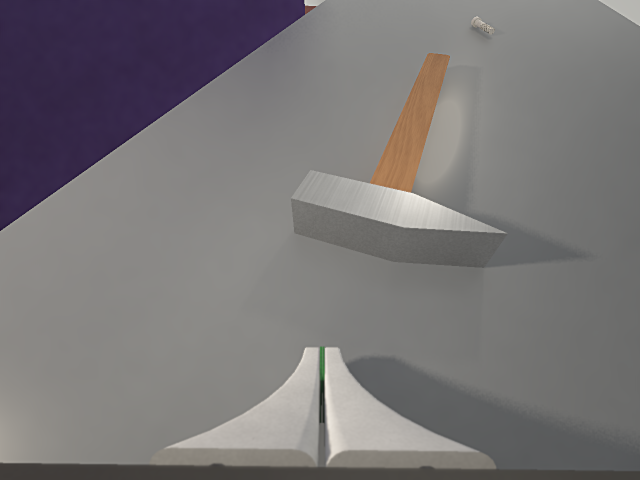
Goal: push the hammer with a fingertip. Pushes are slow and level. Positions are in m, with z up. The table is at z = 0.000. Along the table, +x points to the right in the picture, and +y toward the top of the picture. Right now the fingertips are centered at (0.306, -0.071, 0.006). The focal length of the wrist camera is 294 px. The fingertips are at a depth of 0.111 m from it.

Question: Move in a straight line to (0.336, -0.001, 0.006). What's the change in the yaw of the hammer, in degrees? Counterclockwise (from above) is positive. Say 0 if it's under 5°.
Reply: 0

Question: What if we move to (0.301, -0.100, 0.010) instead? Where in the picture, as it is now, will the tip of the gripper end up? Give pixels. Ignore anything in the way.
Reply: (304, 455)
